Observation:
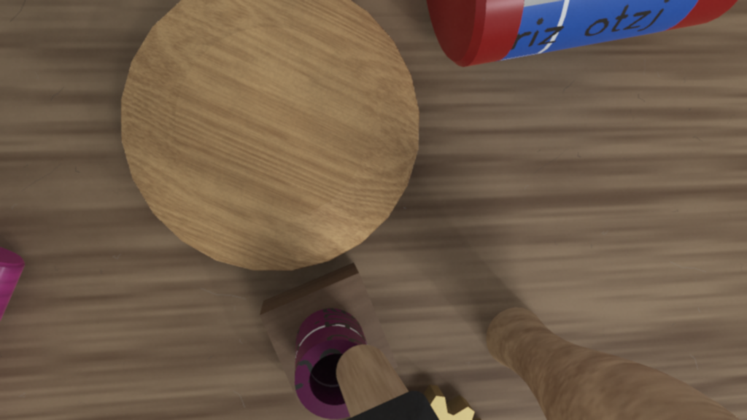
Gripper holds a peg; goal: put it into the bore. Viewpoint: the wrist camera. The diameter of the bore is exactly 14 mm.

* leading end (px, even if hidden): [361, 368]
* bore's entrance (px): [336, 379]
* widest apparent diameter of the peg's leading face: 38 px
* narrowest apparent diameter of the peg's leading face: 35 px
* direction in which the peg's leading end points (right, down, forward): [-0.19, -0.06, 0.98]
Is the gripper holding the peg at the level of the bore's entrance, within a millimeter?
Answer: yes
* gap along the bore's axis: 0.5 mm
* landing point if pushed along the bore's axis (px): [361, 367]
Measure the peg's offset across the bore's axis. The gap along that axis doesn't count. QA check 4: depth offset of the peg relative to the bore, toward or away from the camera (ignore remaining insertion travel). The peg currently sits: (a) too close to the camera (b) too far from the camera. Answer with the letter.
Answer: a
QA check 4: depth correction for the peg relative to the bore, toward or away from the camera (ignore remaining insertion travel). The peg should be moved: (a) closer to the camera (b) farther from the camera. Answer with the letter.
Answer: b
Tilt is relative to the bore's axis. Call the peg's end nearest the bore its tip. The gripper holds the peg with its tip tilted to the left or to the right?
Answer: The tip is tilted to the left.
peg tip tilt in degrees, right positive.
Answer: -4
